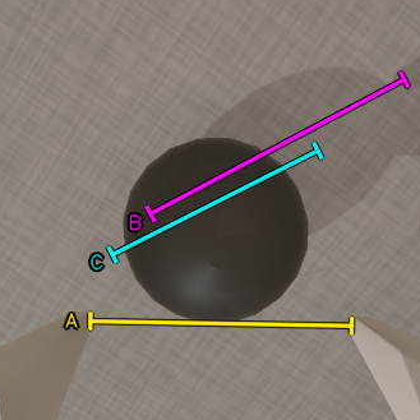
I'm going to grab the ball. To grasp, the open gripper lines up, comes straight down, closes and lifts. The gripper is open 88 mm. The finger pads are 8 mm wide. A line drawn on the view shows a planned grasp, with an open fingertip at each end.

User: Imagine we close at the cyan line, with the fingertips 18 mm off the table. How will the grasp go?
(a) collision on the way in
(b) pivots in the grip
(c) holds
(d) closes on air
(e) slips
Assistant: c
